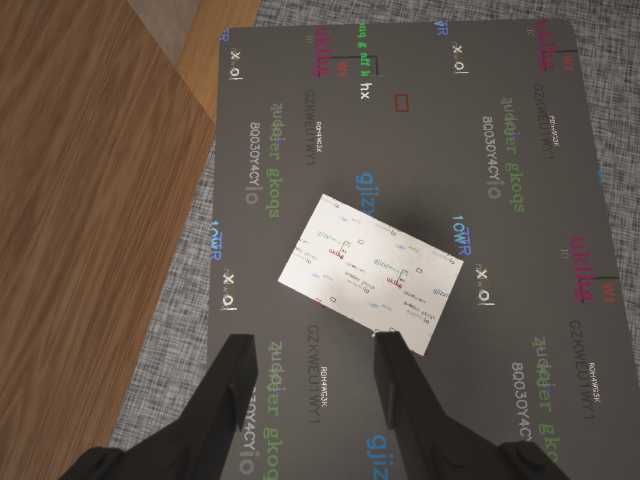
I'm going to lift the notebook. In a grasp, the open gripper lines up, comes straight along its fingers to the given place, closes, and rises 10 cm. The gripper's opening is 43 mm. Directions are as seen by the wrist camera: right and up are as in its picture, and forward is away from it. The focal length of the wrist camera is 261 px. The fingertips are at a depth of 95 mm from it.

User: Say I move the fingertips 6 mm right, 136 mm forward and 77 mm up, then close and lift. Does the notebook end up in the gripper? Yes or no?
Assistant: No

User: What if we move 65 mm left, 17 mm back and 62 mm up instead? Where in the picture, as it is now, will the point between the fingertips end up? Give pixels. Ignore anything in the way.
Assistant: (97, 172)

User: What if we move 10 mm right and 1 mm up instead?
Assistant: (342, 351)

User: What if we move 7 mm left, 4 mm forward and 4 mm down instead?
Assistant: (296, 358)

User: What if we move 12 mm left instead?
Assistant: (281, 353)
